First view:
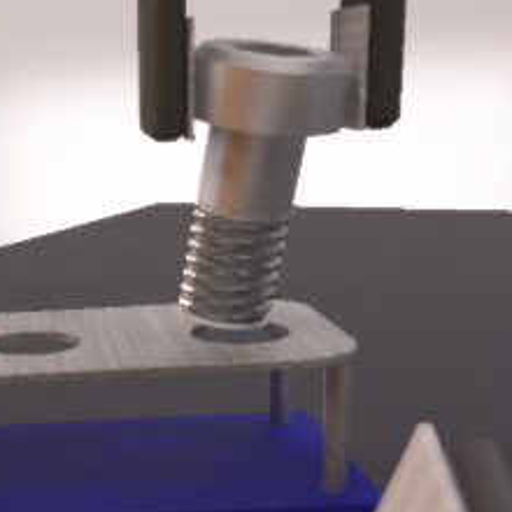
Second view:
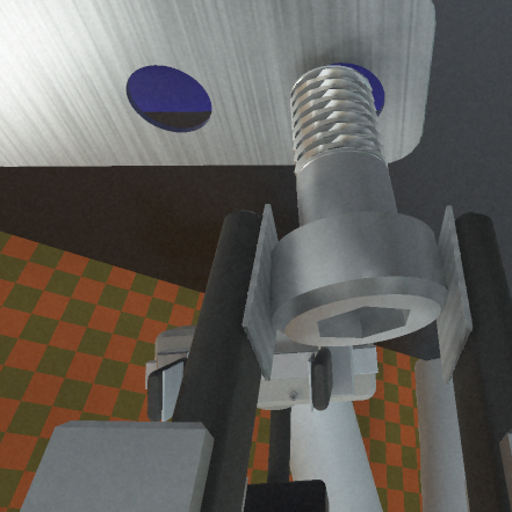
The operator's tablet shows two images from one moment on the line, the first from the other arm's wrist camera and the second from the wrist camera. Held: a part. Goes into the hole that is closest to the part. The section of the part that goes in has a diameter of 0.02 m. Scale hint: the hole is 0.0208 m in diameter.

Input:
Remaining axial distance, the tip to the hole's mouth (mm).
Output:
3.0 mm

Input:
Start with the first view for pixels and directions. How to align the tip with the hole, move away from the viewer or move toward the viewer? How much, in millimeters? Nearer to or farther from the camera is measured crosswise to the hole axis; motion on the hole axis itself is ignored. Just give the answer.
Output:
2.8 mm toward

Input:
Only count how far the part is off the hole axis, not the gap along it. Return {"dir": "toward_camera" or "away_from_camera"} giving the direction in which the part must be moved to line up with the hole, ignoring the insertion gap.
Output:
{"dir": "toward_camera"}

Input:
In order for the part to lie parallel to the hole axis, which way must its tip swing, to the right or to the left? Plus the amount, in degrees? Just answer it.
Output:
10° right

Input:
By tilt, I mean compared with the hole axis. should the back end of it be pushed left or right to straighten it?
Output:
left

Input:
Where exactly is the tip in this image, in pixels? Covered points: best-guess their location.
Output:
[222, 315]

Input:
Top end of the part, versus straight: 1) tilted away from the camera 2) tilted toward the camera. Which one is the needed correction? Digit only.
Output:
1

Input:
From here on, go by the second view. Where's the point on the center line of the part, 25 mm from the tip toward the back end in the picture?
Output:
[342, 180]

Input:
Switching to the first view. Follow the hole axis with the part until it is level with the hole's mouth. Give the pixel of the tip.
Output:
[222, 328]

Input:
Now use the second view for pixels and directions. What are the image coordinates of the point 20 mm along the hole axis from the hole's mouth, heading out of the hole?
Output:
[340, 154]

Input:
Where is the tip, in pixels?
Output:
[330, 95]

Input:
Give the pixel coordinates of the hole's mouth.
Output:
[343, 99]

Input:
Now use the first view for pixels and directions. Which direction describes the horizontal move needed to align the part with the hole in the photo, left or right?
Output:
Right

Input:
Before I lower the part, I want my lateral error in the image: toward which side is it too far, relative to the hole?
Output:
The left.

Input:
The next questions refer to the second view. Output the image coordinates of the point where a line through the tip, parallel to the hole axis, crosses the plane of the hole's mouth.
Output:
[331, 87]

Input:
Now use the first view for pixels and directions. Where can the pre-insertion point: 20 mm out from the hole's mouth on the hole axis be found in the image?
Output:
[240, 238]

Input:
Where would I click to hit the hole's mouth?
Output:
[239, 331]

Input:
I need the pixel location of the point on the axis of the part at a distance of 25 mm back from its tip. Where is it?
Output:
[244, 202]
